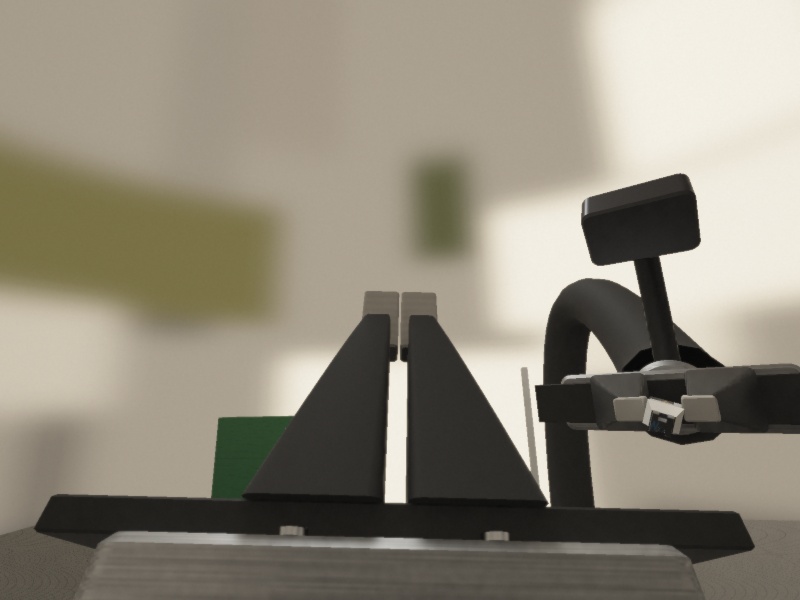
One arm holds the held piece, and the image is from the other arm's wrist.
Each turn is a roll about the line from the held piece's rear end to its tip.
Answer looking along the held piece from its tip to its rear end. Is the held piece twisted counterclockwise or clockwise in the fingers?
clockwise
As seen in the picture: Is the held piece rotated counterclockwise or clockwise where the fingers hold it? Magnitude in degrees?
19.5° clockwise
